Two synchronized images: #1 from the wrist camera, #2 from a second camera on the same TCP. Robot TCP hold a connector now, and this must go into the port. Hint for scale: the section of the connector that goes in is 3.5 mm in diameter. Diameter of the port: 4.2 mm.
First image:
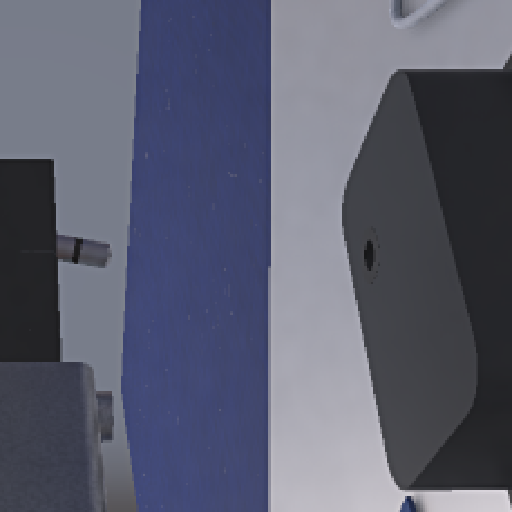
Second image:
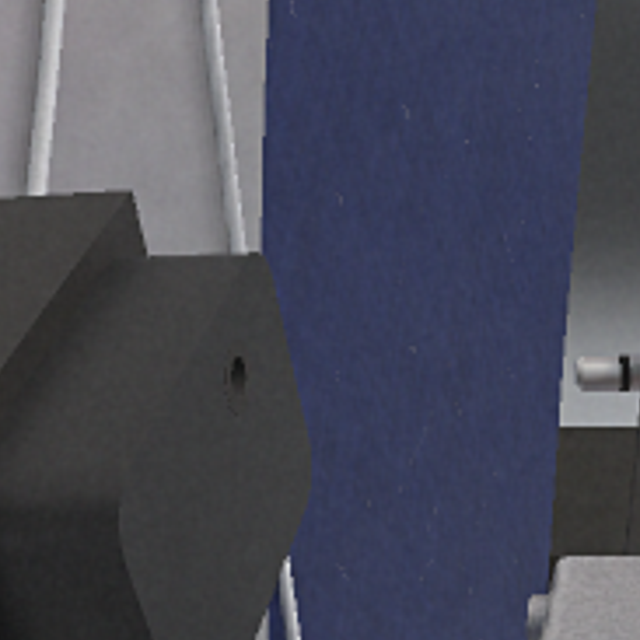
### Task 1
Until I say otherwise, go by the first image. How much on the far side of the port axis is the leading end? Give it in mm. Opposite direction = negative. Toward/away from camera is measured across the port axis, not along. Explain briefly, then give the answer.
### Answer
The first image: leading end at [110, 256], port at [369, 255]
The second image: leading end at [576, 374], port at [238, 376]
Let g be the gap along the axis, d the offset away from the first image's camera, and s the offset downward in the first image
s ≈ 0.1 mm
In the first image it looks 33.6 mm out along the axis: 0.95 g + 0.3 d = 33.6
In the second image it looks 0.1 mm across the axis (down is positive): -1.0 d + 0.02 s = 0.1
Solving: g = 35.4 mm, d = -0.1 mm
=> -0.1
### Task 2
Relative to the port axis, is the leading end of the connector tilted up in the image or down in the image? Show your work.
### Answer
Leading end at [110, 256]
10 mm back along its center line: [38, 243]
If it were straight, that would be at [36, 257]
The difference has a component of 13.8 px up in the image
At about 7.36 px/mm, that's 13.8 / 7.36 = 1.9 mm
Its back end leans asin(1.9 / 10) = 11° that way, so its leading end points down in the image
=> down
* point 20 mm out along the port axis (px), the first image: [222, 255]
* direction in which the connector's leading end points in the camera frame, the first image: [0.98, 0.18, 0.00]
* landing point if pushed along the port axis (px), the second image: [237, 377]
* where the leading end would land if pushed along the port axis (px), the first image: [370, 256]
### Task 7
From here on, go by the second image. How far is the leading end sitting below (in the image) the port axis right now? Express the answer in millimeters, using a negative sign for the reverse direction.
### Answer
0.1
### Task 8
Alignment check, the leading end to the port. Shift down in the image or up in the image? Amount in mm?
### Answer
up, 0.1 mm
